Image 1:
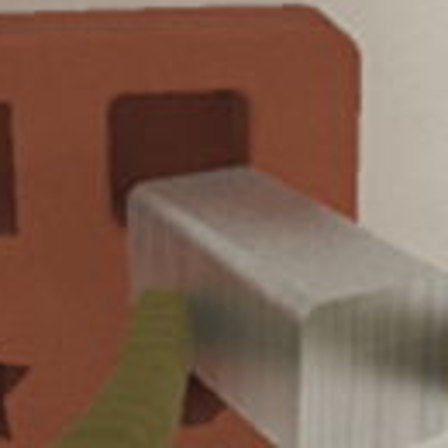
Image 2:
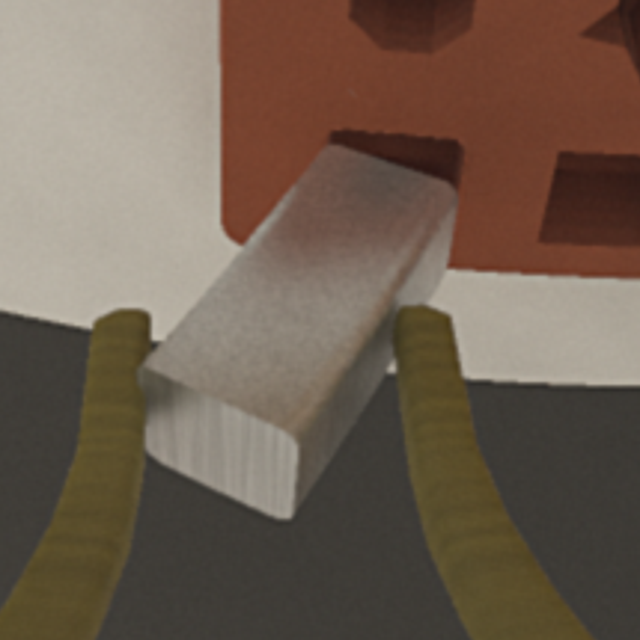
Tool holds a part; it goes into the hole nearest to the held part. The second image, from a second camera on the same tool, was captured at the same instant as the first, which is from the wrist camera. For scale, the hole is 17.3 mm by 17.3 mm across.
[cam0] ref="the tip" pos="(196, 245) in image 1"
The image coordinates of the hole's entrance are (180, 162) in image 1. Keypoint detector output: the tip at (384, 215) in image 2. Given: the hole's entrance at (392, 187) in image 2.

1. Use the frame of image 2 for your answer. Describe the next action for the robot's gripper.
Tilt the part's rear end 20° right, pivoting on its tip. Move the part 1 mm right and 6 mm away from the camera. Then push it straight in.
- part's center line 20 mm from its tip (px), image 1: (285, 307)
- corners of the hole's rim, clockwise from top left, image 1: (107, 95), (251, 90), (250, 226), (111, 233)
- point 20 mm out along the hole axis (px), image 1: (200, 217)
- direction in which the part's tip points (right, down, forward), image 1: [-0.52, -0.26, 0.82]
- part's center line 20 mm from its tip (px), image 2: (302, 330)
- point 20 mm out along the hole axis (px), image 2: (377, 302)
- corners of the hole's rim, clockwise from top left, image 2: (328, 131), (467, 143), (451, 238), (321, 226)
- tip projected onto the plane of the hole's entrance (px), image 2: (391, 151)
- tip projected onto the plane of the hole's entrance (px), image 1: (185, 211)
